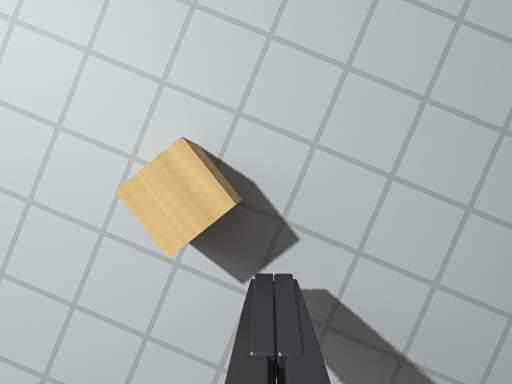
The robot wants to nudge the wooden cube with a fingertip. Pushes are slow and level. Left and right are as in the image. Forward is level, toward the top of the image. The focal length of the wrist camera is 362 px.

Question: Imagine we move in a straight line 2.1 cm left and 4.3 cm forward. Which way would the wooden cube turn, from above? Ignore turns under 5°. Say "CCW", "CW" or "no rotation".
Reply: CCW

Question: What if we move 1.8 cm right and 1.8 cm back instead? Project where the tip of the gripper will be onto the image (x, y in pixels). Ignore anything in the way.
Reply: (323, 342)

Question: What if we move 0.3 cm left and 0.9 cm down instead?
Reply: (265, 284)

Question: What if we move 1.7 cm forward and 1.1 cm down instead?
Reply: (273, 237)
